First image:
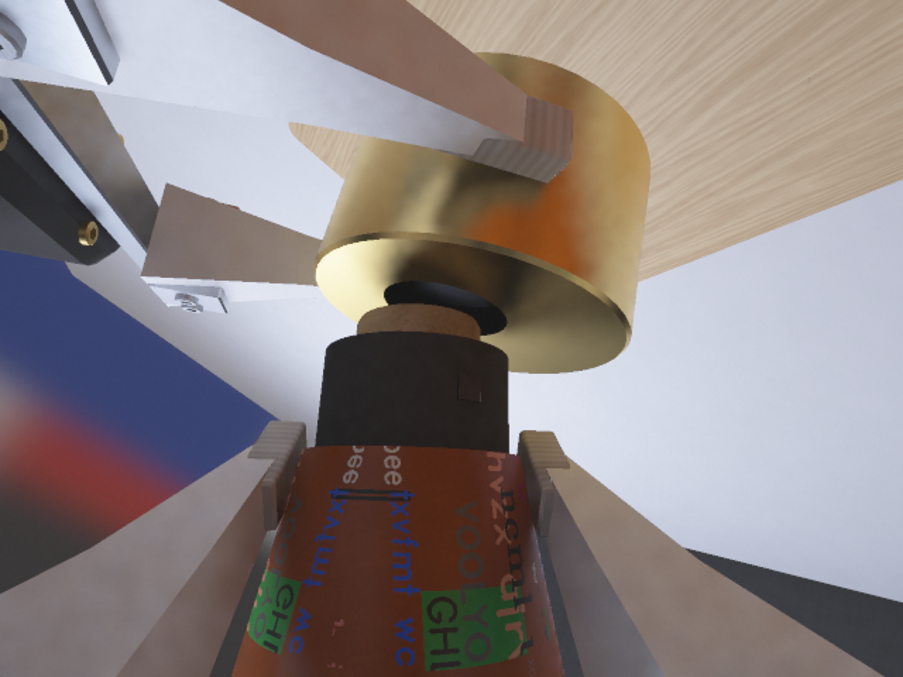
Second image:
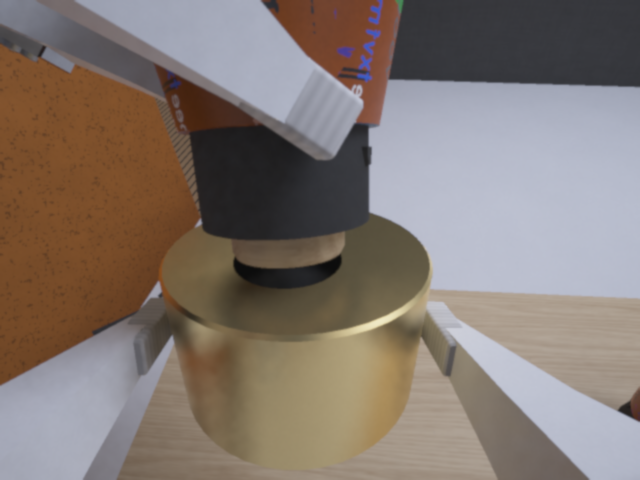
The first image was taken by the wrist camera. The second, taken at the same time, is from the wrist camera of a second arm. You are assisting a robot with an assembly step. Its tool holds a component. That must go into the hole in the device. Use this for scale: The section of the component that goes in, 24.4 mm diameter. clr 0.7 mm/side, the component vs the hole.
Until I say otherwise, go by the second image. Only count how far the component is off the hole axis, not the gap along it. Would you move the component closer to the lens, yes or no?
No

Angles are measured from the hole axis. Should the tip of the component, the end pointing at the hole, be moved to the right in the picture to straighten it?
No

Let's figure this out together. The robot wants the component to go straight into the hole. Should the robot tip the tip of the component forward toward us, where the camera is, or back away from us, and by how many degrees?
Back away from us, 12 degrees.
